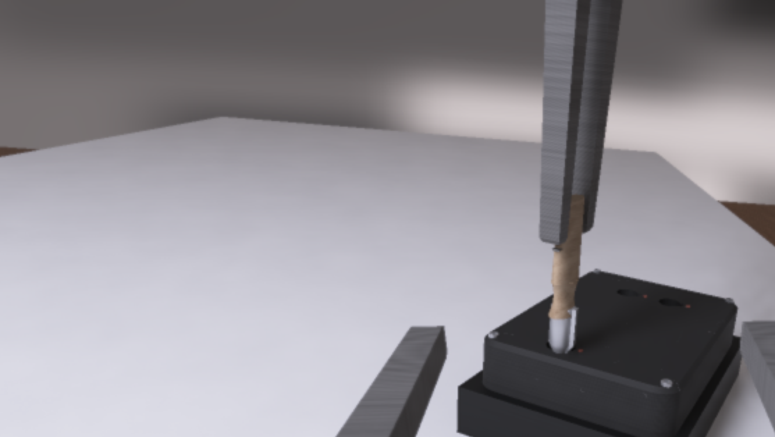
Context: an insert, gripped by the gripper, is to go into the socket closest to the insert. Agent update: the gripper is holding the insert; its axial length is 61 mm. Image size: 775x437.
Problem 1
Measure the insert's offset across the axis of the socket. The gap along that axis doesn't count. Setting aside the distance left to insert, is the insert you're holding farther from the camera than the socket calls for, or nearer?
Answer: Nearer
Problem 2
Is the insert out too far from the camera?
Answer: No
